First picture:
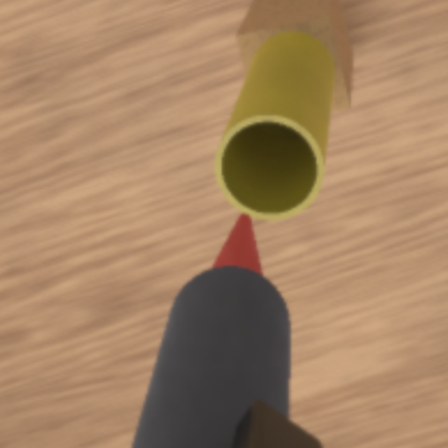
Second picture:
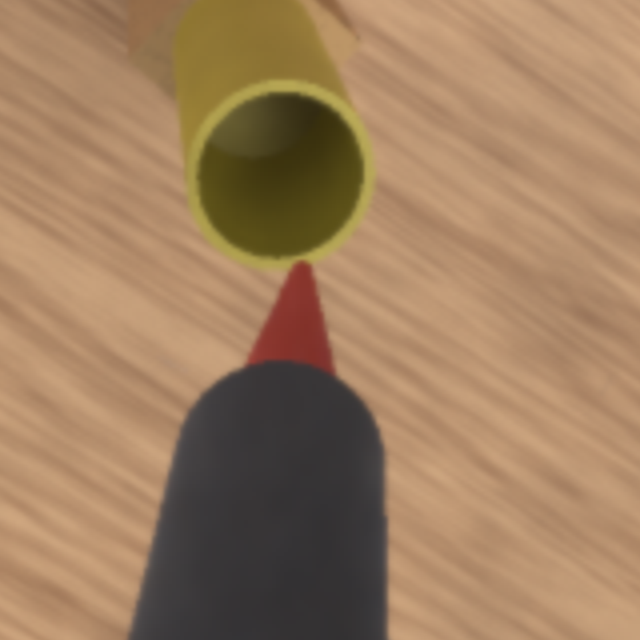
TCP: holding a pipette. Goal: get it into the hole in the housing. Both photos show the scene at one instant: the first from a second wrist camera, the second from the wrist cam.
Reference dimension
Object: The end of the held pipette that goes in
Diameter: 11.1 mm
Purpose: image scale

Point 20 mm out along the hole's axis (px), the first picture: (256, 217)
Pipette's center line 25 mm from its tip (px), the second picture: (288, 386)
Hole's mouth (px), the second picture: (281, 175)
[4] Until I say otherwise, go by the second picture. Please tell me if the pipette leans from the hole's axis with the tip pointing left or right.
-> Right
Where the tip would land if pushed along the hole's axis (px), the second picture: (280, 193)
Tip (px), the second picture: (301, 271)
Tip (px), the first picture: (244, 219)
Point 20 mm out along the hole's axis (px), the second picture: (298, 238)
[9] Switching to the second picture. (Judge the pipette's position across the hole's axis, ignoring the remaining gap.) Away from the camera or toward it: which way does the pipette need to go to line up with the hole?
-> toward
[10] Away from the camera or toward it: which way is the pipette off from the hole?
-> away
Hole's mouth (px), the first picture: (269, 167)
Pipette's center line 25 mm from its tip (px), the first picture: (235, 283)
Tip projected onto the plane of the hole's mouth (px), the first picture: (260, 161)
